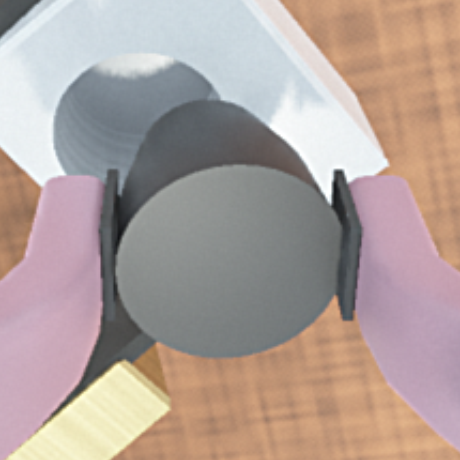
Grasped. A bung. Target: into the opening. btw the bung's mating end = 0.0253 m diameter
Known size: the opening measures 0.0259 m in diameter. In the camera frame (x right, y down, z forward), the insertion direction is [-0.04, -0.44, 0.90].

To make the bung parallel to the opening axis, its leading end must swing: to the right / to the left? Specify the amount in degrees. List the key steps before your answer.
Leading end at (205, 161)
20 mm back along its center line: (225, 239)
If it were straight, that would be at (215, 240)
The difference has a component of 9.4 px to the right
At about 8.28 px/mm, that's 9.4 / 8.28 = 1.1 mm
Its back end leans asin(1.1 / 20) = 3° that way, so its leading end points to the left
Final answer: Right, 3°
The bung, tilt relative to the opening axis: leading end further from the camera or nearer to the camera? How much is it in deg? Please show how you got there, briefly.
Leading end at (205, 161)
20 mm back along its center line: (225, 239)
If it were straight, that would be at (215, 240)
The difference has a component of 0.1 px further from the camera
At about 6.96 px/mm, that's 0.1 / 6.96 = 0.0 mm
Its back end leans asin(0.0 / 20) = 0° that way
Final answer: 0°
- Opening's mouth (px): (141, 135)
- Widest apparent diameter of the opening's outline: 178 px
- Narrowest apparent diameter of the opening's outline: 158 px
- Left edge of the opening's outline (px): (52, 141)
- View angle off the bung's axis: 29°
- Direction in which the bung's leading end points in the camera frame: [-0.09, -0.44, 0.89]
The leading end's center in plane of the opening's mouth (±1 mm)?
No
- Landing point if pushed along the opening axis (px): (203, 139)
